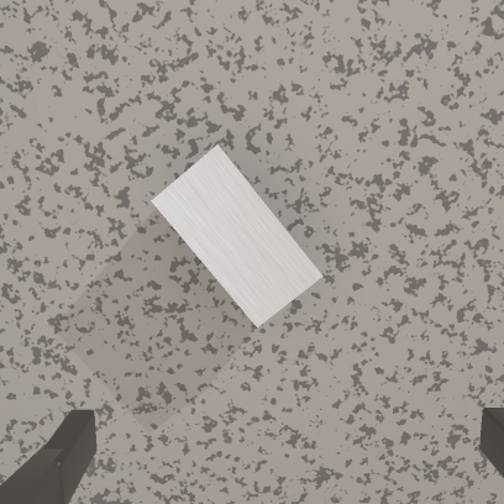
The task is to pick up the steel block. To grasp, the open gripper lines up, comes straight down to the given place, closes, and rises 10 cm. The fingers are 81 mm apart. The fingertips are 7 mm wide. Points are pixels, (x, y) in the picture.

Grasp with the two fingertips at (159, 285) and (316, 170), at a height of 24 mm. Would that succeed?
Yes
